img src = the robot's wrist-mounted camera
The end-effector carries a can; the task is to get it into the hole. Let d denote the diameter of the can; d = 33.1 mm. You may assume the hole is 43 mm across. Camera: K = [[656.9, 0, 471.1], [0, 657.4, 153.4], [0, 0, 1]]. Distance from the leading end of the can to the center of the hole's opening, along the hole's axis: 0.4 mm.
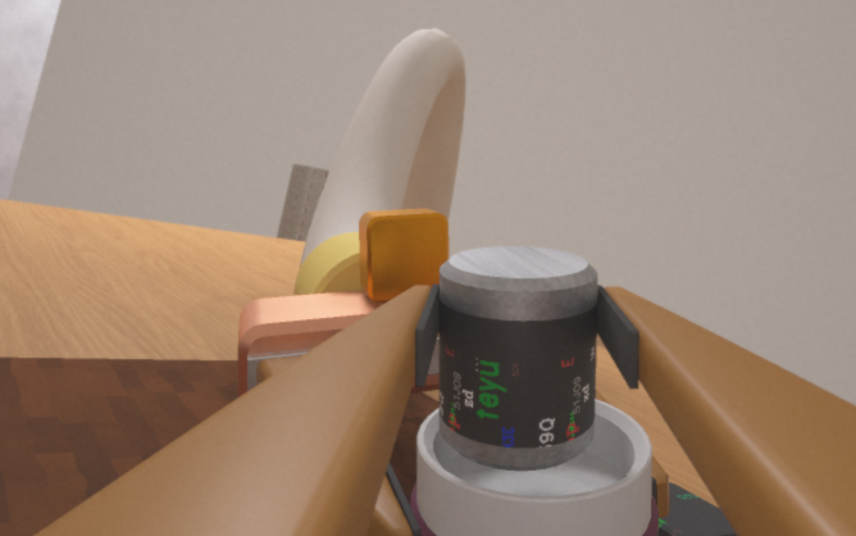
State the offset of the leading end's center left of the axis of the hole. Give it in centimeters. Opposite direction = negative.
0.36

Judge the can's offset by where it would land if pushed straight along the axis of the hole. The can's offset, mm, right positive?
-3.6 mm
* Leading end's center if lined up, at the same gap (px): [532, 431]
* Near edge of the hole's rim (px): [533, 489]
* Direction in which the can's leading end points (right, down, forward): [-0.01, 1.00, 0.07]

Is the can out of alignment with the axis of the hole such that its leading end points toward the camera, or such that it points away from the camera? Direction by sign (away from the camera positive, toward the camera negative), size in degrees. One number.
1

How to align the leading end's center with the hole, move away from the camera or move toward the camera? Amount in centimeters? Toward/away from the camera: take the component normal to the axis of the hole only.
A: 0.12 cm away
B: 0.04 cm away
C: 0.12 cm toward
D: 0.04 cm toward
A

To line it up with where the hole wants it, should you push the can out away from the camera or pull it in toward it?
Push out
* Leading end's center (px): [515, 433]
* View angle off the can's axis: 63°

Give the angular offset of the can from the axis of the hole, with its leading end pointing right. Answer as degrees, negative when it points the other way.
-1
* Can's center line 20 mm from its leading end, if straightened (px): [516, 342]
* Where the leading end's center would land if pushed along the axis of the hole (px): [515, 435]
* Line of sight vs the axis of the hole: 64°
